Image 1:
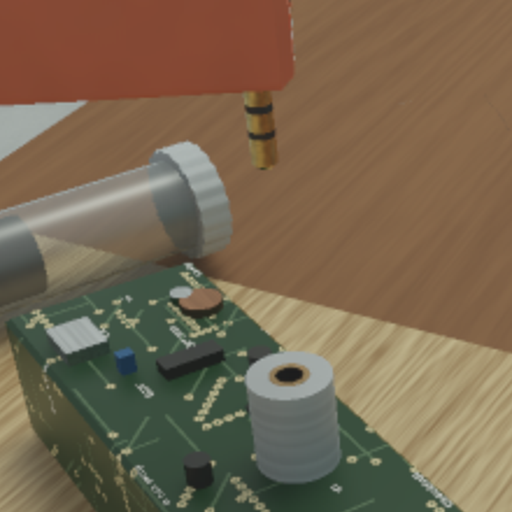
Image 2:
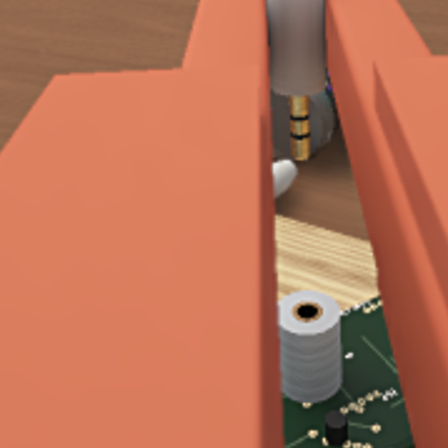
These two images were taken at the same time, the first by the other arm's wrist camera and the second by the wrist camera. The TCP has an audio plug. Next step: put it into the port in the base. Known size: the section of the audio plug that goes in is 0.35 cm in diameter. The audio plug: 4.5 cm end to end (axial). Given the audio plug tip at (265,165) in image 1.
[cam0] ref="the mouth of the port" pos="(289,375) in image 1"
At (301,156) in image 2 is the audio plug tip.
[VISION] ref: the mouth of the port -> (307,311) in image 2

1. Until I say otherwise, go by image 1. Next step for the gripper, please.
It's lined up and straight, so slide it straight in.
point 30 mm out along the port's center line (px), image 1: (267,185)
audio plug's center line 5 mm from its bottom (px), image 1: (261,129)
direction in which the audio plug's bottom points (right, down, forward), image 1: [0.01, 0.78, 0.62]
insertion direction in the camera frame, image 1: [0.01, 0.78, 0.62]
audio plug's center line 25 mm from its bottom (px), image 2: (296,26)
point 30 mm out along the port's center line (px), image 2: (302,169)
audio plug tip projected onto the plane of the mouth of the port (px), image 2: (306,311)
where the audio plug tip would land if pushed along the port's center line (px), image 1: (289,374)
